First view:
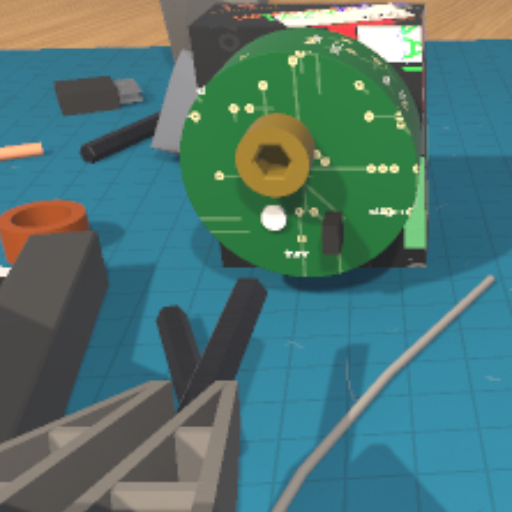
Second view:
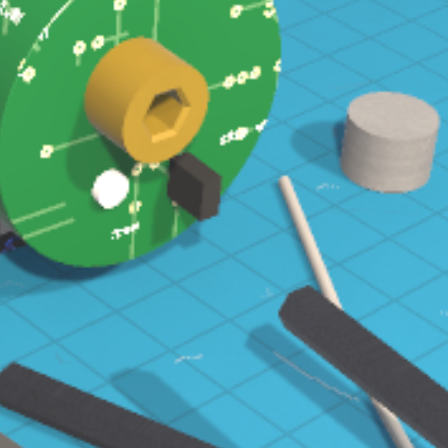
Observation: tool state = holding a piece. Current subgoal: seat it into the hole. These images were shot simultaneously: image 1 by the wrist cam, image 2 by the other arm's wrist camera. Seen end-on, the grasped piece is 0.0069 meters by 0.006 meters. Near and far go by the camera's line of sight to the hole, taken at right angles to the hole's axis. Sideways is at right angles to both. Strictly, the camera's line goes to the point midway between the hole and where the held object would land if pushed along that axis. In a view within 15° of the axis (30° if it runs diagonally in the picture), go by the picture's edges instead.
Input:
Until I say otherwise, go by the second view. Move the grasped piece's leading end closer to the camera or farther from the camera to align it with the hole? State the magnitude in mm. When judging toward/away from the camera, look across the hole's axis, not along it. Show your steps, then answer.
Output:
The second view: leading end at (294, 304), hole at (166, 115)
The first view: leading end at (250, 291), hole at (272, 162)
Let g be the gap along the axis, d the offset away from the second view's camera, and s the offset downward in the second view
s ≈ 10.1 mm
In the second view it looks 29.0 mm out along the axis: 0.74 g + 0.67 d - 0.02 s = 29.0
In the first view it looks 7.2 mm across the axis (right is positive): 0.97 d - 0.22 s = 7.2
Solving: g = 30.7 mm, d = 9.7 mm
Answer: closer, 9.7 mm

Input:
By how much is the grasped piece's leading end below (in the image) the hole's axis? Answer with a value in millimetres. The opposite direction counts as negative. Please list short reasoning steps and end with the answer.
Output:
Leading end at (294, 304), hole at (166, 115)
Gap along the axis ≈ 30.6 mm
Pushed straight in, it lands at (159, 199)
Its miss has a component of 70.9 px down in the image
Scale that way ≈ 7.02 px/mm
Offset = 70.9 / 7.02 = 10.1 mm
Answer: 10.1

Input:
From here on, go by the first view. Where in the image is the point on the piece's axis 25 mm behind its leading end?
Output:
(219, 364)

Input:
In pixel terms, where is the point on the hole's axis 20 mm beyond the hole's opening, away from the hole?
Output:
(253, 199)

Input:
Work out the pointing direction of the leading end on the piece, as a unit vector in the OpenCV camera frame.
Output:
[0.00, -0.50, 0.87]

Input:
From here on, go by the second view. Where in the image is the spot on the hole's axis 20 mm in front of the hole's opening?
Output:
(255, 180)

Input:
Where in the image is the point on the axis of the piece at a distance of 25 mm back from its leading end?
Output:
(421, 403)

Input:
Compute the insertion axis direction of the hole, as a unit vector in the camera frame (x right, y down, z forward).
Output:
[-0.61, -0.53, 0.58]

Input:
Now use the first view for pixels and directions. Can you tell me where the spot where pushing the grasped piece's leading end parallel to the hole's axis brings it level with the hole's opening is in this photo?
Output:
(278, 224)

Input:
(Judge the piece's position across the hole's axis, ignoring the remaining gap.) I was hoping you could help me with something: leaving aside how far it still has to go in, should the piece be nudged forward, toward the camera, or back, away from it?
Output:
forward

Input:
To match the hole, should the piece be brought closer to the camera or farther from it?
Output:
Closer
